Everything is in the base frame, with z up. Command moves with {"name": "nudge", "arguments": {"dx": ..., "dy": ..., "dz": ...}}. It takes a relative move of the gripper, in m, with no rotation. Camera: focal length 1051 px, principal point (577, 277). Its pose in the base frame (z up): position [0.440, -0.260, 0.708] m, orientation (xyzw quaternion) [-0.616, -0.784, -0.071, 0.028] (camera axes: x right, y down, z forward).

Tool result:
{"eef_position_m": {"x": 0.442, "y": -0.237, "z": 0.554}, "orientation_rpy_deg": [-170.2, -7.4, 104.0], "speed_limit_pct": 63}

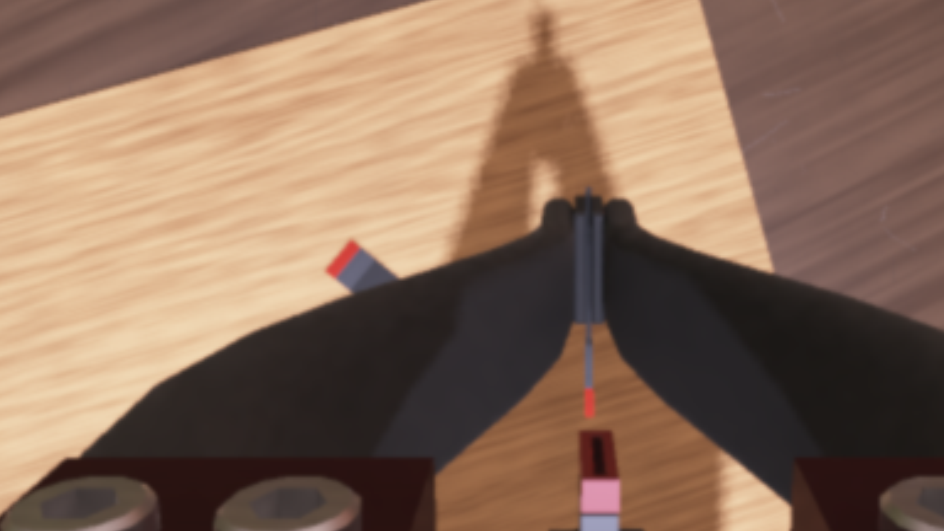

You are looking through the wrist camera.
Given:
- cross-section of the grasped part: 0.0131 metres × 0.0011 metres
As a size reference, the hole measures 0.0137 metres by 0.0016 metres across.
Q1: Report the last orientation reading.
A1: [-170.2, -7.4, 104.0]
